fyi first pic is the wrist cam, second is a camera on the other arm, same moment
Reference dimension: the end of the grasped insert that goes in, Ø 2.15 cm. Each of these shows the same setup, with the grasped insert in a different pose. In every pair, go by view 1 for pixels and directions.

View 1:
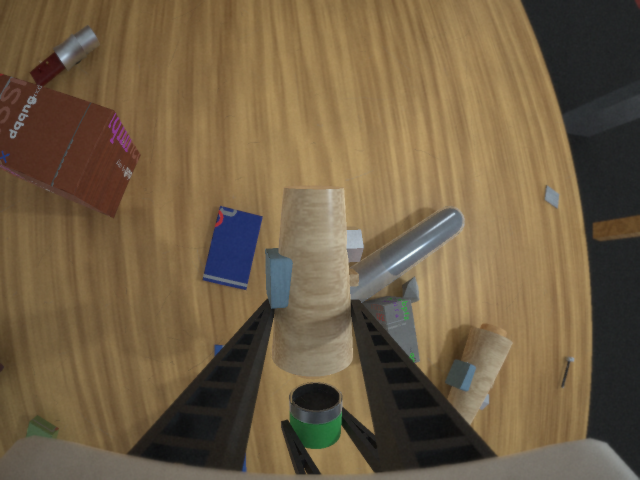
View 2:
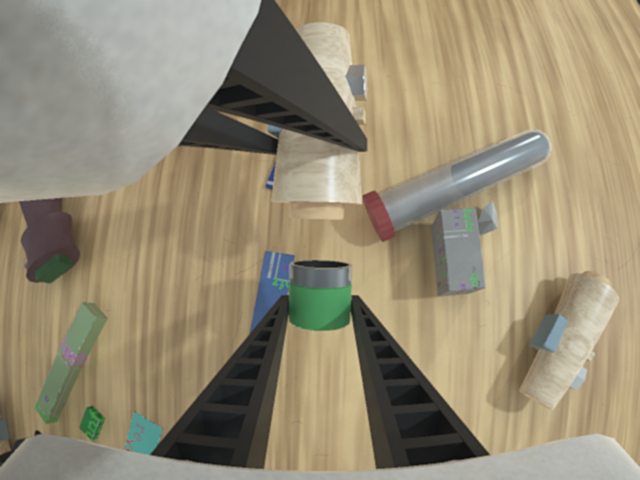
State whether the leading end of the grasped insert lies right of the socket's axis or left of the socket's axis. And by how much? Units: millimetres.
left, 1.7 mm
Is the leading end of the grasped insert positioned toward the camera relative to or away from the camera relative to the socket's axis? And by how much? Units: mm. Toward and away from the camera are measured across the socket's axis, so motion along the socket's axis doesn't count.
toward, 2.2 mm
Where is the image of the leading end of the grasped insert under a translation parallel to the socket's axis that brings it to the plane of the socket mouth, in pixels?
x=312, y=398

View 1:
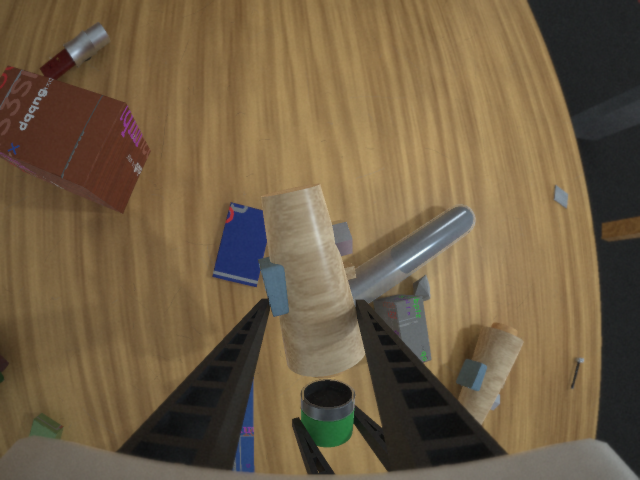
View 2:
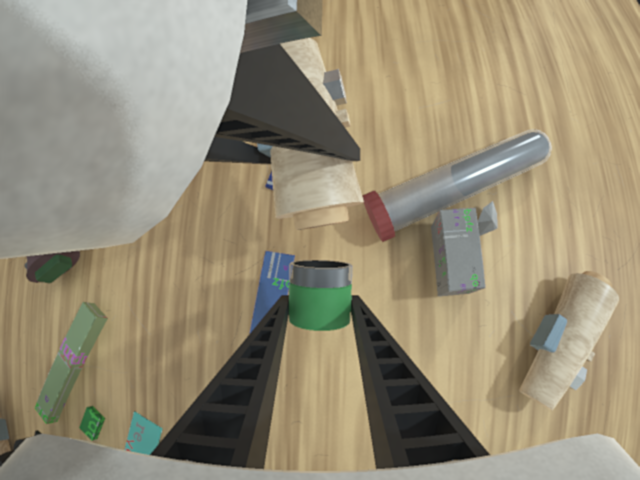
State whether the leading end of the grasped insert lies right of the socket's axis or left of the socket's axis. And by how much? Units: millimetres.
right, 0.1 mm
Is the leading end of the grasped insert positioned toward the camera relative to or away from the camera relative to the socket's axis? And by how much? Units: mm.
toward, 0.1 mm
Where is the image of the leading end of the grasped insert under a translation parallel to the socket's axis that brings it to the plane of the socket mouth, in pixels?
x=328, y=393

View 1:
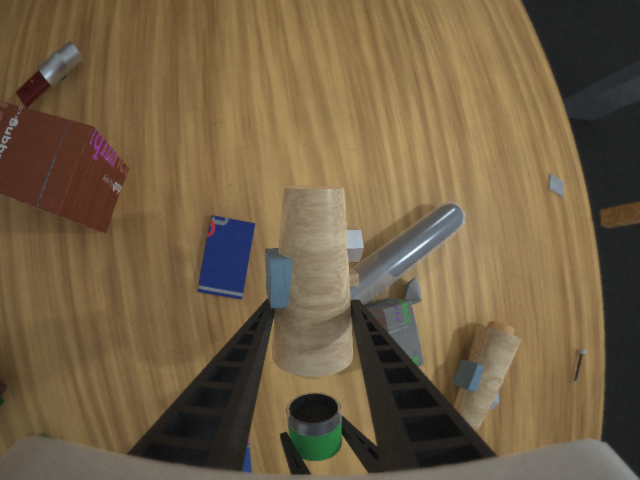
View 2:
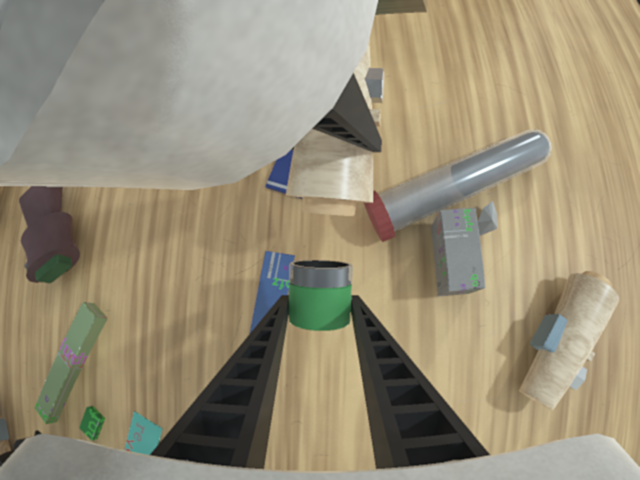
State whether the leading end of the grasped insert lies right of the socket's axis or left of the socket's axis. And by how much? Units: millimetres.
right, 0.7 mm
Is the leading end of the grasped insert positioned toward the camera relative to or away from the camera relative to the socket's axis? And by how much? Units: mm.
away, 4.4 mm
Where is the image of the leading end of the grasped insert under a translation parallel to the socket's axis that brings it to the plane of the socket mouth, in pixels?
x=314, y=401
